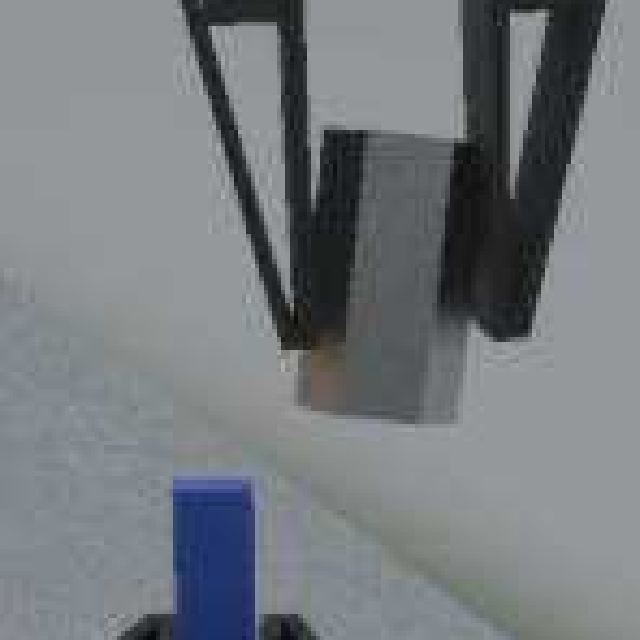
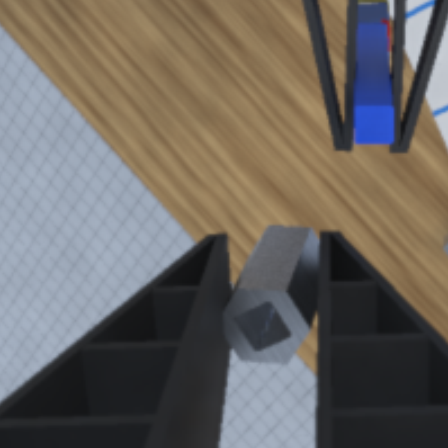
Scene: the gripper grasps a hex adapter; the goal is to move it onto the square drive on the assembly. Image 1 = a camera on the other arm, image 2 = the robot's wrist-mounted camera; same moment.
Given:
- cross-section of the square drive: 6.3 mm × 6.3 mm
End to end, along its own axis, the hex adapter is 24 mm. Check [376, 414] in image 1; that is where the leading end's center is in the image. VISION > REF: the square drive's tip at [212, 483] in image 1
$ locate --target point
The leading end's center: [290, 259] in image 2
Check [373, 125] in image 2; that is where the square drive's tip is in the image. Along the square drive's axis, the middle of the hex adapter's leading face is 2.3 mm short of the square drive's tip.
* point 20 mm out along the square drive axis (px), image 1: [206, 222]
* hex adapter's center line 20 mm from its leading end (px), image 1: [402, 182]
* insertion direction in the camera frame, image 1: [0.01, 0.96, 0.27]
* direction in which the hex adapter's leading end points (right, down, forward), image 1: [-0.11, 0.97, 0.23]
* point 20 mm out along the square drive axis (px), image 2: [374, 163]
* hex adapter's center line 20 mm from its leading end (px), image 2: [267, 315]
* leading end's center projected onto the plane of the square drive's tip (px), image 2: [291, 254]
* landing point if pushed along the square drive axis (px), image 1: [376, 441]
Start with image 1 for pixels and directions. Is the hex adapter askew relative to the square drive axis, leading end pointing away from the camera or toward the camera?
toward
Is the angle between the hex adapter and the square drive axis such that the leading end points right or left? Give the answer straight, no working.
left
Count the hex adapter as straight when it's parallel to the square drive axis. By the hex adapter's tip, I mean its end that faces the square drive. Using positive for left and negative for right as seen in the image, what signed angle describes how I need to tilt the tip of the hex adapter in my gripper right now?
-7°
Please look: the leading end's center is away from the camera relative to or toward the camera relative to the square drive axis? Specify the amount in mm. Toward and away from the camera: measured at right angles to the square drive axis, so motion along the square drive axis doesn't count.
away, 22.9 mm
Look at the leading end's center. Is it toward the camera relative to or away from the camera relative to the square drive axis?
away
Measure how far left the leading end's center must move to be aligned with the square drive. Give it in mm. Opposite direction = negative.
13.6
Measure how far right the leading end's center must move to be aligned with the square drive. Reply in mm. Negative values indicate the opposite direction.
-13.6
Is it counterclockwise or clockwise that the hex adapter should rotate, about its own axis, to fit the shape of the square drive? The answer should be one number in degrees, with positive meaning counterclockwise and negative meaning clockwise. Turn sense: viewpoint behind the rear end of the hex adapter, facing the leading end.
-28
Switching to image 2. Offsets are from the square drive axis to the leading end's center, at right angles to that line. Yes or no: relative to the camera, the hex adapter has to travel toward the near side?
Yes
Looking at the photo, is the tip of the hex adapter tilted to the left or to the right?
To the right.
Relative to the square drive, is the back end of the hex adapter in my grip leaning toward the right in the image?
No
